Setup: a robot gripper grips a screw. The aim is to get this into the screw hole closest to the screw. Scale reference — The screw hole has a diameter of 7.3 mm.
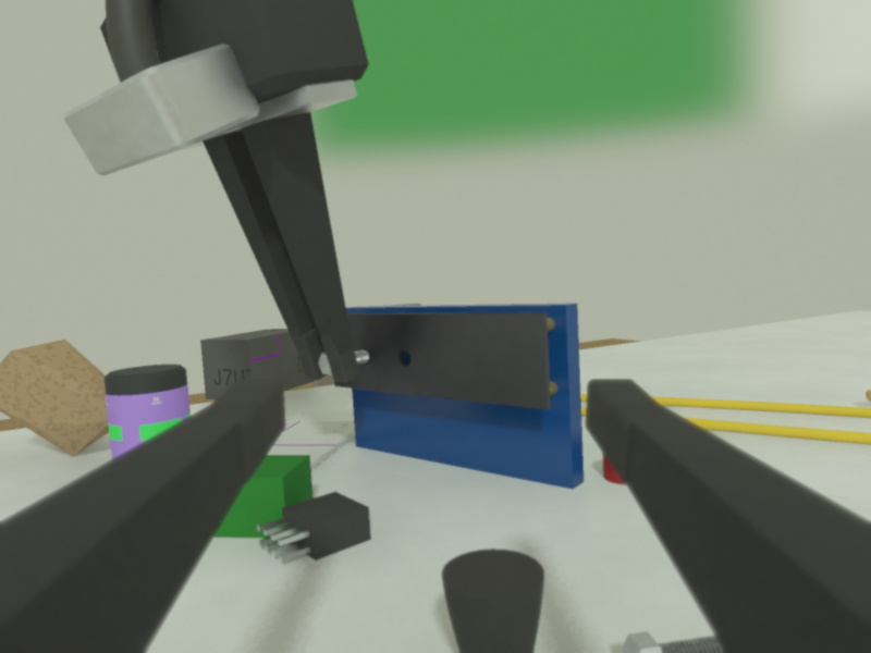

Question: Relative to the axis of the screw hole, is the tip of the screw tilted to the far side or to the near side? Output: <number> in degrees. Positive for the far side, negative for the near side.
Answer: 0

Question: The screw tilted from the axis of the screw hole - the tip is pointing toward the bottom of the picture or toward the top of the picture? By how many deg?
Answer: 0°

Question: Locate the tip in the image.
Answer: (364, 356)

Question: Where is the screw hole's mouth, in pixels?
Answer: (365, 356)

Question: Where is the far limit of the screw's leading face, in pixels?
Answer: (360, 357)

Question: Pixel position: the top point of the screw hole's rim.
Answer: (363, 348)

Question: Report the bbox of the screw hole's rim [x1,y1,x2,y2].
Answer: [359, 348, 370, 364]

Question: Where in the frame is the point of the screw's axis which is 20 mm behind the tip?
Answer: (331, 362)

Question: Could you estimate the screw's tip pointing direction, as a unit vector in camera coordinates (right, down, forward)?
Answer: [0.64, -0.11, 0.76]

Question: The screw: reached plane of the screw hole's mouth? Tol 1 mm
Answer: yes

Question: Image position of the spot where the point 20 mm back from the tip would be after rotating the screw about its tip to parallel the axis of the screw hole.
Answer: (331, 362)

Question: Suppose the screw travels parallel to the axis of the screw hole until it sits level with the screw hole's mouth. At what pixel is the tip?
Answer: (365, 356)
